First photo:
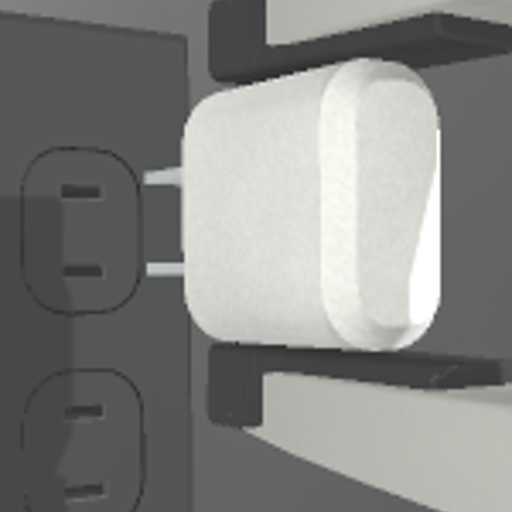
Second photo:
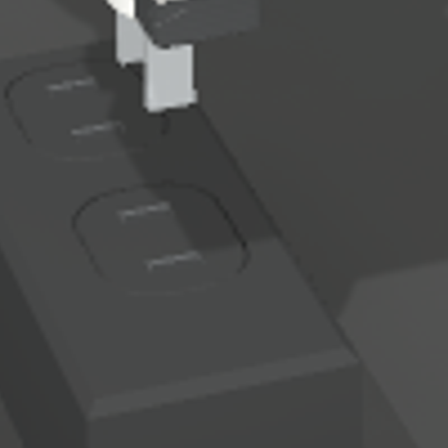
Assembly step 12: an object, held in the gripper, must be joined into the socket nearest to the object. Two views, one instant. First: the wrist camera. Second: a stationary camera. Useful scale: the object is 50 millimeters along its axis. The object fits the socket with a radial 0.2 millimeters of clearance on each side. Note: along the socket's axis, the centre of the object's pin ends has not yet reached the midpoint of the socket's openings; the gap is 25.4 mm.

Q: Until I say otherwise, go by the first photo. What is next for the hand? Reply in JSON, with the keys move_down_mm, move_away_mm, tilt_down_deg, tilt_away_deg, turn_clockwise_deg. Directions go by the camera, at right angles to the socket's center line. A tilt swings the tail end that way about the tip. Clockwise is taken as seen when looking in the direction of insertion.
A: {"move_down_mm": 0.0, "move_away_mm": 0.0, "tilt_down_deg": 0, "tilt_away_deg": 0, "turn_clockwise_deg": 0}

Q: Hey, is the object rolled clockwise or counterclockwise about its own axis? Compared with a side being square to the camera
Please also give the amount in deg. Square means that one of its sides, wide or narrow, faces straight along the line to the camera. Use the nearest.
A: 6° clockwise

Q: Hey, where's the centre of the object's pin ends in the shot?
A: (164, 224)

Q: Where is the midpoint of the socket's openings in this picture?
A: (83, 231)

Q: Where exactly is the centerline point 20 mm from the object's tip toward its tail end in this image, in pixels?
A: (243, 217)

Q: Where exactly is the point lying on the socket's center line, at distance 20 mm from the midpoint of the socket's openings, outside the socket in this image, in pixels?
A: (145, 225)

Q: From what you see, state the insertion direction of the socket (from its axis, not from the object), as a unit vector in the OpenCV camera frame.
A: [-0.58, 0.00, 0.81]

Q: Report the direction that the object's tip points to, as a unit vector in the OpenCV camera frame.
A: [-0.58, 0.00, 0.81]

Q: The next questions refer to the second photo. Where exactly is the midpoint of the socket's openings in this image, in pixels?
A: (160, 237)

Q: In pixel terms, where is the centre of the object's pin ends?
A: (155, 82)

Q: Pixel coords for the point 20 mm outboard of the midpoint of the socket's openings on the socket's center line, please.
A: (156, 116)

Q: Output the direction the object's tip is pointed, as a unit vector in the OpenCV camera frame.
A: [0.06, 0.89, 0.44]

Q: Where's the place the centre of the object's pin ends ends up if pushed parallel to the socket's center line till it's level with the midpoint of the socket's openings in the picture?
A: (160, 237)

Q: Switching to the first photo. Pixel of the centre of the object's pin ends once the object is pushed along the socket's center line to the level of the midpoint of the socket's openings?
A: (83, 231)
